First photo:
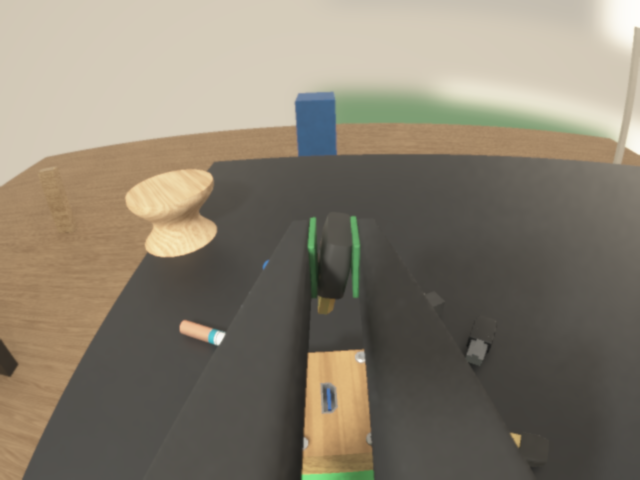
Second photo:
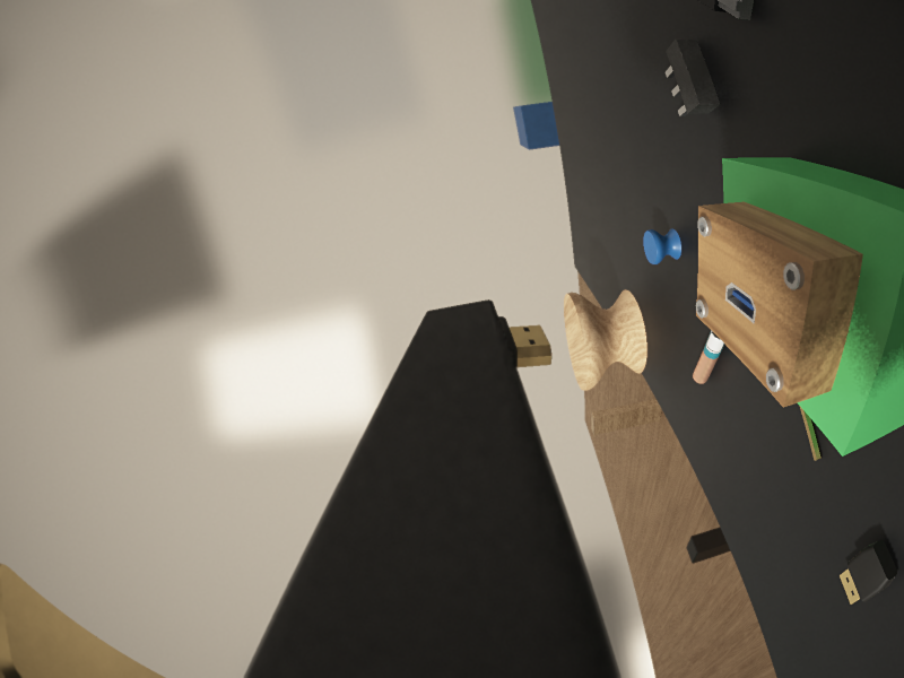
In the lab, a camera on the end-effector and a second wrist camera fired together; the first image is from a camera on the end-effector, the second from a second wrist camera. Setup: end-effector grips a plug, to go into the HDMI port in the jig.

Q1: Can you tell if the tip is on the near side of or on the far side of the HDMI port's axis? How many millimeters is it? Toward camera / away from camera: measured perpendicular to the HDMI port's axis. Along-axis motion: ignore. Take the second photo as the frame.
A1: near side, 3 mm
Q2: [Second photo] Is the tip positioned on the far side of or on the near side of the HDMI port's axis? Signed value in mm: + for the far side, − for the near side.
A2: -3
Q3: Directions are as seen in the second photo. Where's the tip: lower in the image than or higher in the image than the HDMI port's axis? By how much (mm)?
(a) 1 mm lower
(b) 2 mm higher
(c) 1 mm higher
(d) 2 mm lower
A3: d
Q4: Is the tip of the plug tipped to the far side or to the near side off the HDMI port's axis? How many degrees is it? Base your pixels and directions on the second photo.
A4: far side, 10°
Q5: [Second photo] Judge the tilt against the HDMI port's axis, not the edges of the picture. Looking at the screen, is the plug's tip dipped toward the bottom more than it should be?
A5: Yes
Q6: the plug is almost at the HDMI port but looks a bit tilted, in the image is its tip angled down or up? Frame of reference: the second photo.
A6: its tip is angled down.
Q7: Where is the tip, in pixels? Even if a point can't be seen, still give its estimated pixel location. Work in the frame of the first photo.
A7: (325, 298)
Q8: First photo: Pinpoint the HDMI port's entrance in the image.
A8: (329, 397)
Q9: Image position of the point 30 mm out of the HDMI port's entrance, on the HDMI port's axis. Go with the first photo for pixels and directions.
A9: (327, 353)
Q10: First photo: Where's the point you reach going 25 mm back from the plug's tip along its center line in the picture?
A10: (338, 234)
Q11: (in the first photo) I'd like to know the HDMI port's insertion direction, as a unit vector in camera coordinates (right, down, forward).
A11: [0.04, 0.85, 0.52]
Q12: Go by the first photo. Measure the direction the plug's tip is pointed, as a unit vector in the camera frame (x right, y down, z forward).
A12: [-0.13, 0.79, 0.59]
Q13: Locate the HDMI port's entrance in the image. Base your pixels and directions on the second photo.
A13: (740, 300)
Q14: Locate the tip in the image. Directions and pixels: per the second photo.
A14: (544, 342)
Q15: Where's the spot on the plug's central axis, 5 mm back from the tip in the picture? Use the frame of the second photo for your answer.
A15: (525, 343)
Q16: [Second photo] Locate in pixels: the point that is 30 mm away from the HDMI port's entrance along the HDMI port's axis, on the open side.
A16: (652, 316)
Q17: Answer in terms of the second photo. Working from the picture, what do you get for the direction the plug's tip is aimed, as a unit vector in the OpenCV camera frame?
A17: [1.00, -0.07, 0.04]
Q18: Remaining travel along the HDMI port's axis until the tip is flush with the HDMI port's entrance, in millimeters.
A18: 61 mm
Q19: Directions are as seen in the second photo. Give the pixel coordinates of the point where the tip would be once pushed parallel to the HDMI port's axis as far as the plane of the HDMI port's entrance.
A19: (746, 304)
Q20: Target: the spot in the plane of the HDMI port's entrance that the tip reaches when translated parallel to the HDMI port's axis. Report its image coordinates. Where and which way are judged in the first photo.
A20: (330, 404)
